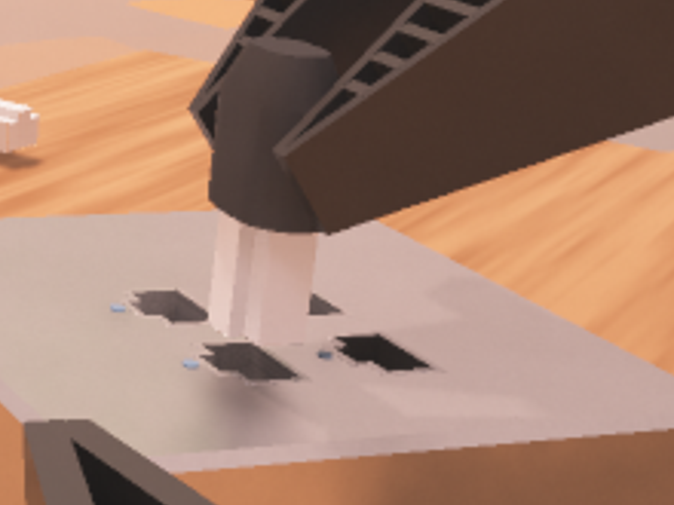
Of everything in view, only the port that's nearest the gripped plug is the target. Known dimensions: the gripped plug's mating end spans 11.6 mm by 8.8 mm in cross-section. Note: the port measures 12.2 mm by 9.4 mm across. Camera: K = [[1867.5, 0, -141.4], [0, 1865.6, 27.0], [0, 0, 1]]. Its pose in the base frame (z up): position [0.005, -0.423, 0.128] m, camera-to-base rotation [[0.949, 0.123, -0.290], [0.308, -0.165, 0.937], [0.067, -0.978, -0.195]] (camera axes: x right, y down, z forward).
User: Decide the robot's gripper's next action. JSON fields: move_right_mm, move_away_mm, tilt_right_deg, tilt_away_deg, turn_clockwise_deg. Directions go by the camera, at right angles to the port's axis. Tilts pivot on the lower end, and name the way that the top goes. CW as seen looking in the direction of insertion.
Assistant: {"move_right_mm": -0.2, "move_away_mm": -0.1, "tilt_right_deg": 0, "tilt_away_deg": 0, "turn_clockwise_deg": 0}

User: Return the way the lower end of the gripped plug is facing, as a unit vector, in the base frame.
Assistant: [0.00, 0.00, -1.00]

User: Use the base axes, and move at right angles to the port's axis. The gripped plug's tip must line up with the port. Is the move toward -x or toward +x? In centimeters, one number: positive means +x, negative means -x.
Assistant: 0.0

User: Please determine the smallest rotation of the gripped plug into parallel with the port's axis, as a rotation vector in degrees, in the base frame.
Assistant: [0, 0, 0]

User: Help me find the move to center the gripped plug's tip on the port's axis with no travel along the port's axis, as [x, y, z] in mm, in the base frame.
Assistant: [-0.2, -0.1, 0.0]

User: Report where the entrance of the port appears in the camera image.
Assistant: (251, 361)

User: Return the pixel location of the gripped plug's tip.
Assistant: (256, 329)

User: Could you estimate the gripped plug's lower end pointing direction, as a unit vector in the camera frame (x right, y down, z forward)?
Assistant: [-0.07, 0.98, 0.19]

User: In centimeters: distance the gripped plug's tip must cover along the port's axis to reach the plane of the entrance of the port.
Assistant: 0.4 cm

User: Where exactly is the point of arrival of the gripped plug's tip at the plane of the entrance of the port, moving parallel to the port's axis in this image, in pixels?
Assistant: (252, 361)
